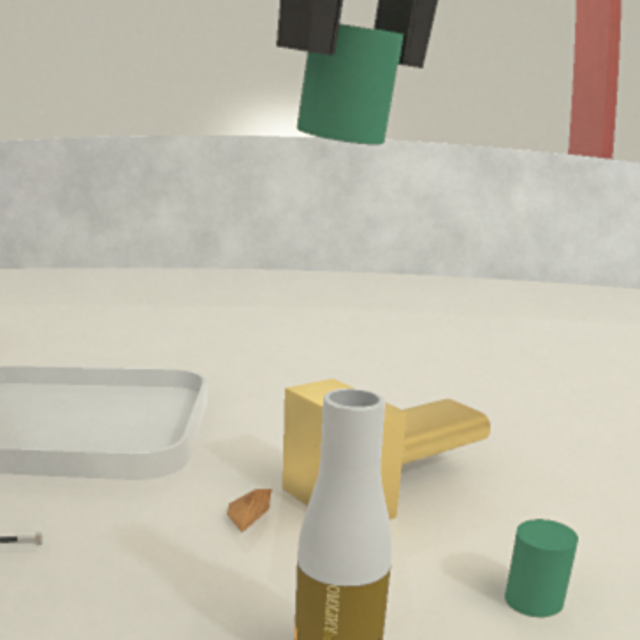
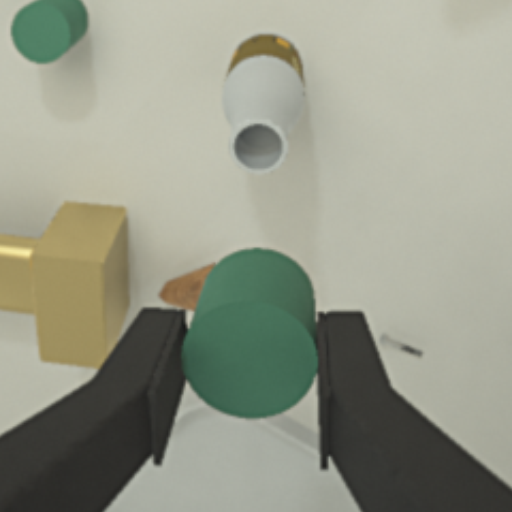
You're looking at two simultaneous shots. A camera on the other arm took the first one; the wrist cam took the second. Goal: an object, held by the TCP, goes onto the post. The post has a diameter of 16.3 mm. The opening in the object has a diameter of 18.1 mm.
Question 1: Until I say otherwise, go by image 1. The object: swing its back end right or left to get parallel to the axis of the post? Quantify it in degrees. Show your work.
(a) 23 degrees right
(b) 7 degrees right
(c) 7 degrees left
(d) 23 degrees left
Leading end at (340, 135)
20 mm back along its center line: (352, 57)
If it were straight, that would be at (342, 56)
The difference has a component of 10.2 px right
At about 4.13 px/mm, that's 10.2 / 4.13 = 2.5 mm
Its back end leans asin(2.5 / 20) = 7° that way, so its leading end points left
Final answer: c
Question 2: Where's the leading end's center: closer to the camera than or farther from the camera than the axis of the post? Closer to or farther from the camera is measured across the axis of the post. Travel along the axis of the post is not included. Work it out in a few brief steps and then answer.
Image 1: leading end at (340, 135), post at (354, 398)
Image 2: leading end at (258, 299), post at (258, 147)
Let g be the gap along the axis, d the offset away from image 1's camera, and s the offset to the right in image 1
s ≈ -6.5 mm
In image 1 it looks 64.4 mm out along the axis: 0.94 g + 0.34 d + 0.01 s = 64.4
In image 2 it looks 30.0 mm out along the axis: 0.35 g + 0.76 d - 0.56 s = 30.0
Solving: g = 67.2 mm, d = 3.7 mm
Final answer: farther
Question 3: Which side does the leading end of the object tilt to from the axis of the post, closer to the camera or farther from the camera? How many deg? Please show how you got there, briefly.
If it were straight, the object would be seen about 89° from end-on
It's seen about 83° from end-on
Its back end leans 89 - 83 = 6° closer to the camera, so its leading end points farther from the camera
Final answer: farther, 6 degrees
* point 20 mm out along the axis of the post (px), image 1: (358, 324)
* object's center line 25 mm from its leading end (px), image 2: (250, 355)
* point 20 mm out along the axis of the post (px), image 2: (255, 175)
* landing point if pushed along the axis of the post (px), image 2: (266, 172)
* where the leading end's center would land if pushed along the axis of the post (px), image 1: (330, 391)
